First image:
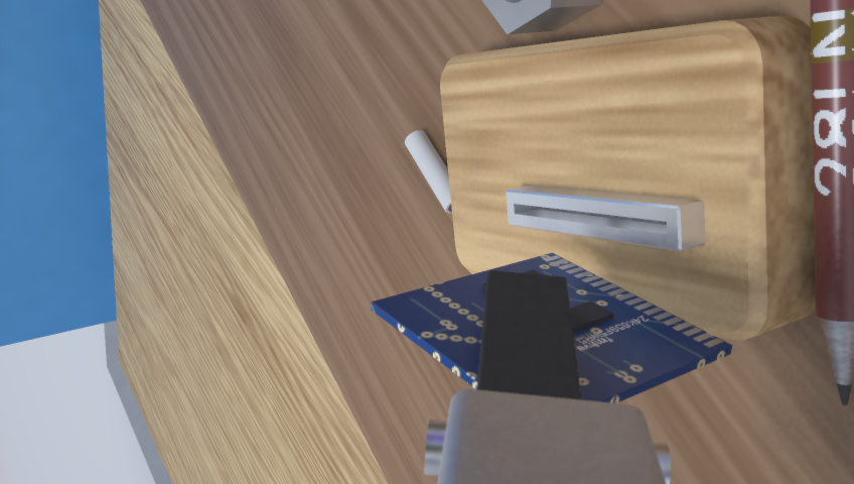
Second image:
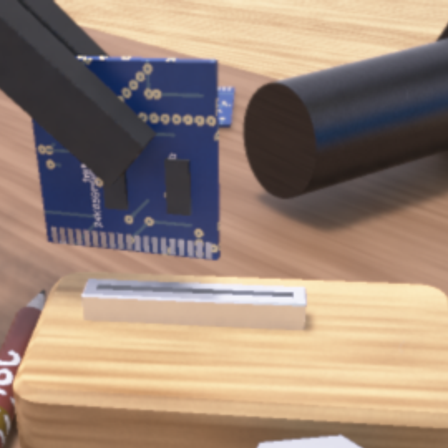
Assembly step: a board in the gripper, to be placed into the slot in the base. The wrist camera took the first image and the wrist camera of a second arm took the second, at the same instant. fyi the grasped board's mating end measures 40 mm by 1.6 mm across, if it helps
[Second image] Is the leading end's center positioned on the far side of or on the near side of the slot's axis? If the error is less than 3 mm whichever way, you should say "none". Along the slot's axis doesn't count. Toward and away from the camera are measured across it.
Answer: Far side

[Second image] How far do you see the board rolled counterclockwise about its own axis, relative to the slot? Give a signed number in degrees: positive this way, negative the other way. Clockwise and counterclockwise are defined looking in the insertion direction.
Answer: -15

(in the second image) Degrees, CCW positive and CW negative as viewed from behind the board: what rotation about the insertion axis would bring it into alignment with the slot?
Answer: 15°

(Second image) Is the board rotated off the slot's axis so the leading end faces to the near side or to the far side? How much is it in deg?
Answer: 0 degrees

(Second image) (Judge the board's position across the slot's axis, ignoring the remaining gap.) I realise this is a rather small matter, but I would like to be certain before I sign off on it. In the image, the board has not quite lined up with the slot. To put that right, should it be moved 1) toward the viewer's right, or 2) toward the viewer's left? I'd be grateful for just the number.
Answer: 1

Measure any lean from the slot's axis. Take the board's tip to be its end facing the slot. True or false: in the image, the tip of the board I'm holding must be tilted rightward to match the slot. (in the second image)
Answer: False

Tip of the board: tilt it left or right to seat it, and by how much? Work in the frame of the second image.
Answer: Left by 3°
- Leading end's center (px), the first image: (633, 298)
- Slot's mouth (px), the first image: (582, 217)
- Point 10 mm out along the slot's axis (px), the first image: (539, 227)
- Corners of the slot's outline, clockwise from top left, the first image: (513, 203), (666, 221), (667, 234), (514, 213)
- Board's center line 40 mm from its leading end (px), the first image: (445, 361)
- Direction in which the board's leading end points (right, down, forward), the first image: [0.81, -0.20, 0.56]
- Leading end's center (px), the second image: (131, 249)
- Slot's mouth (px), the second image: (193, 290)
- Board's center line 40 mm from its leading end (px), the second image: (116, 59)
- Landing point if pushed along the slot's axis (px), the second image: (131, 261)
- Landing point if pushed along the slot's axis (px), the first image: (644, 294)

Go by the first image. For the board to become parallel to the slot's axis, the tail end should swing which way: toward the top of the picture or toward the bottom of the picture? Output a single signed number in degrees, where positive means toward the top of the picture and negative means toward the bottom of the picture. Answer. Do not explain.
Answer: 1

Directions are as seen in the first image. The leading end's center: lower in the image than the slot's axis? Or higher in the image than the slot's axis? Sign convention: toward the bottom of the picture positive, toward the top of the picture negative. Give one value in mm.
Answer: 16.1

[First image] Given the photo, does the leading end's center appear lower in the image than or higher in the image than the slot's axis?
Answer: Lower
